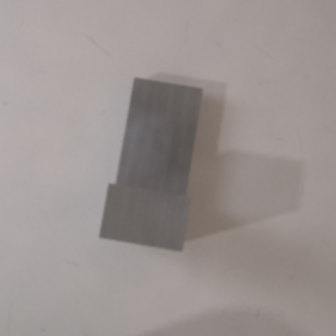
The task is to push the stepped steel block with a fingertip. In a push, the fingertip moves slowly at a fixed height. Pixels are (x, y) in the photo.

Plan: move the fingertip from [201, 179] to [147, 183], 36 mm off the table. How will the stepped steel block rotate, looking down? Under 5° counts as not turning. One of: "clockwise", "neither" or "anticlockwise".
neither
